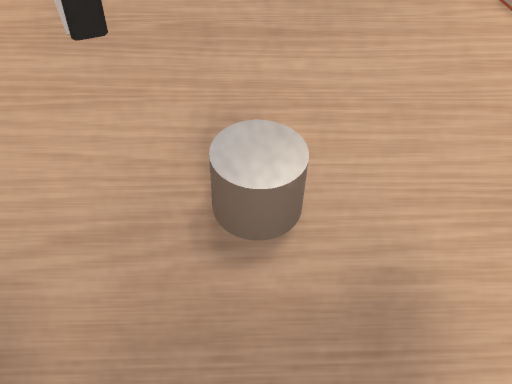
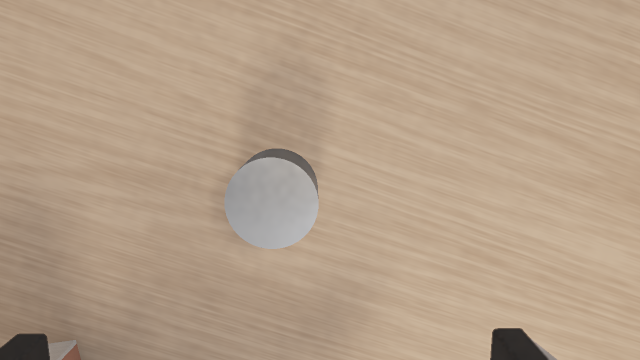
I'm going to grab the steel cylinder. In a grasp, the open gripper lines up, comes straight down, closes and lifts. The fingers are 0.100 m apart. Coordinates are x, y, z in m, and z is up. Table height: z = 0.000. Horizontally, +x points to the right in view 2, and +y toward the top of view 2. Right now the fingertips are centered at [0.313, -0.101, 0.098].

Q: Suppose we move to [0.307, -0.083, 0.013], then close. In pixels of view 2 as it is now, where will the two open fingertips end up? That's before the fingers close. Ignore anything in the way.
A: [151, 199] and [398, 197]

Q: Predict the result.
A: It's held firmly, and lifts cleanly.

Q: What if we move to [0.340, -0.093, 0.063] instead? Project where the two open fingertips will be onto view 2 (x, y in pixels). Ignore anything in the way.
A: [205, 267] and [535, 264]

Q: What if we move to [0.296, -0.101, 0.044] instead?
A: [90, 269] and [379, 267]

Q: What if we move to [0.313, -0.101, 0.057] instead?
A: [125, 285] and [440, 282]

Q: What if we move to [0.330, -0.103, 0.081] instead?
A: [152, 329] and [527, 325]
